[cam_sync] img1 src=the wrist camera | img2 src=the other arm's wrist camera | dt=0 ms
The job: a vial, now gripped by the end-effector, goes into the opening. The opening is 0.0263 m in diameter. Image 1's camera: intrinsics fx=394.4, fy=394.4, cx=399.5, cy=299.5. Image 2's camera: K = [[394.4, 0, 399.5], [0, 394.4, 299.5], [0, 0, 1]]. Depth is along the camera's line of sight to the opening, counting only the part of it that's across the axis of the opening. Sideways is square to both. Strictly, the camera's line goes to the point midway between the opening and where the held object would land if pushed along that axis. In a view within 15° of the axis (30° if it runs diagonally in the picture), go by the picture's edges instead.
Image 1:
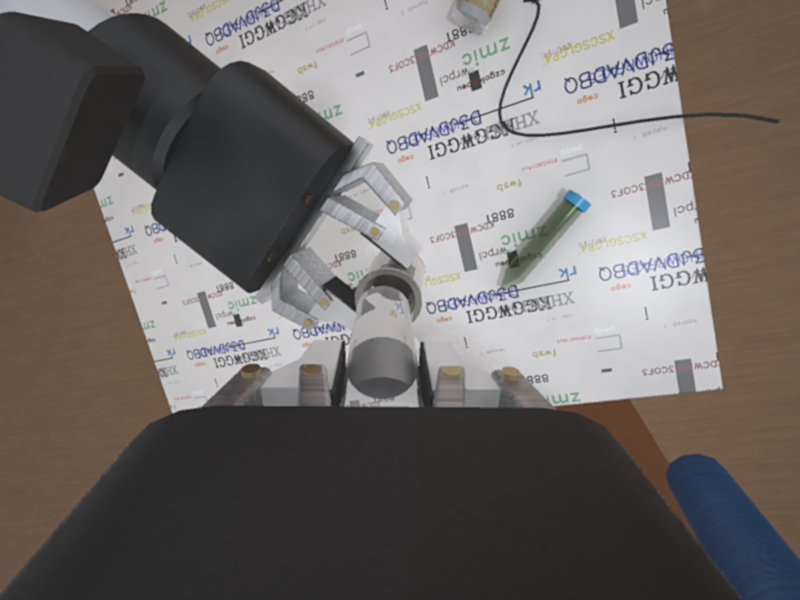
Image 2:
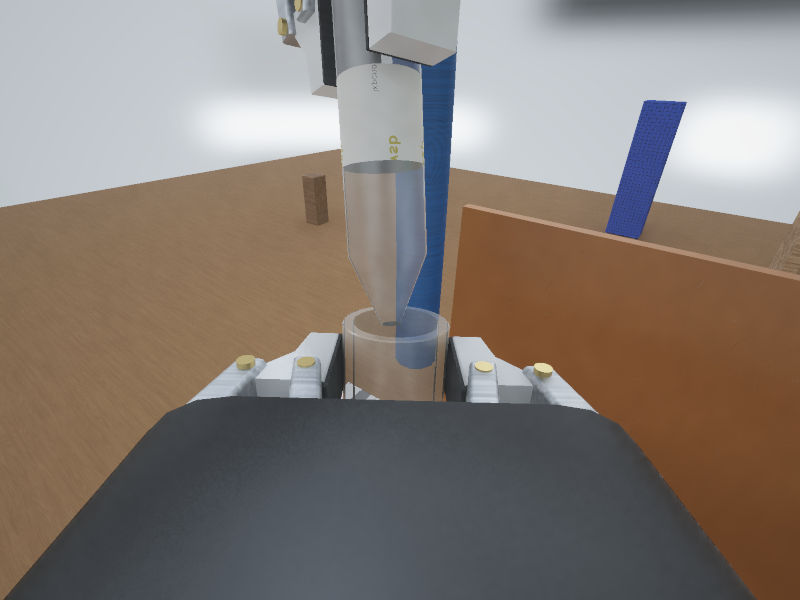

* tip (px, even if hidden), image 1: (383, 294)
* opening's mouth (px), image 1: (388, 300)
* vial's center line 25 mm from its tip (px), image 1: (383, 315)
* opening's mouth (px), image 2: (396, 321)
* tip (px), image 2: (390, 323)
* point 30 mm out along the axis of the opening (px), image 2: (399, 222)
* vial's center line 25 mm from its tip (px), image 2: (386, 238)
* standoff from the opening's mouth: 1 mm
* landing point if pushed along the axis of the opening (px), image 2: (390, 325)
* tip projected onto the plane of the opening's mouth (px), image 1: (383, 293)
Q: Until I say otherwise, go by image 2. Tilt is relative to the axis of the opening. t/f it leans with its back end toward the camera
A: false
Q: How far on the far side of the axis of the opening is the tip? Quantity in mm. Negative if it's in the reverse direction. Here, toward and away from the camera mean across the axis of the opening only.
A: -4
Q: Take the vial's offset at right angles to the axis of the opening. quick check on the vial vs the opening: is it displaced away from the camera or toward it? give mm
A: toward the camera, 4 mm
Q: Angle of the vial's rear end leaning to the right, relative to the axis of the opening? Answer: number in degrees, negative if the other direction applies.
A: -4
